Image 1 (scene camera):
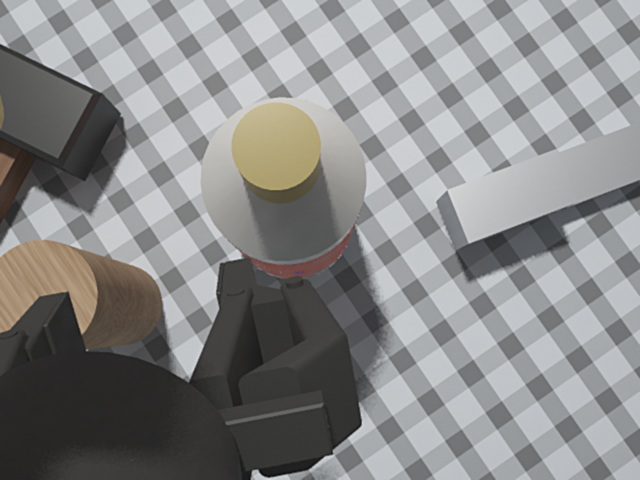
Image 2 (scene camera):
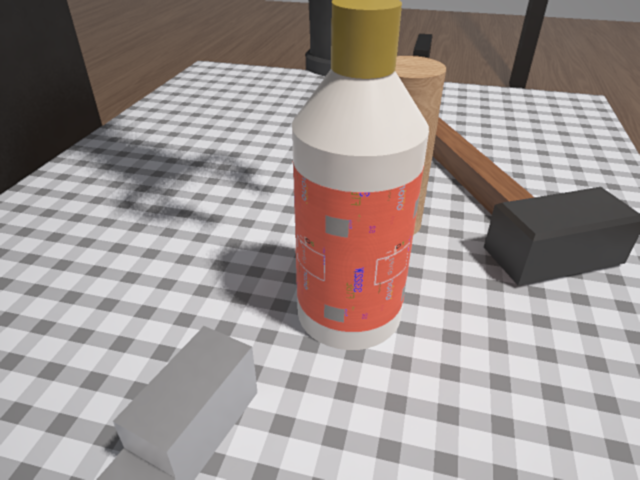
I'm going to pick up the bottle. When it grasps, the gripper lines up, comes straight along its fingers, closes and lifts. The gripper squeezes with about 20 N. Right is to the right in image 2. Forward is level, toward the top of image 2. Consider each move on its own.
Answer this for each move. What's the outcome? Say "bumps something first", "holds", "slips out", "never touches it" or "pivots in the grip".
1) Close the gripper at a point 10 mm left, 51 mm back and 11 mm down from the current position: slips out
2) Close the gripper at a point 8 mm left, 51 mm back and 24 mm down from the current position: slips out
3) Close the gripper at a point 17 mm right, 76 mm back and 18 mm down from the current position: holds
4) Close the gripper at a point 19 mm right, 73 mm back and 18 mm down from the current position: holds
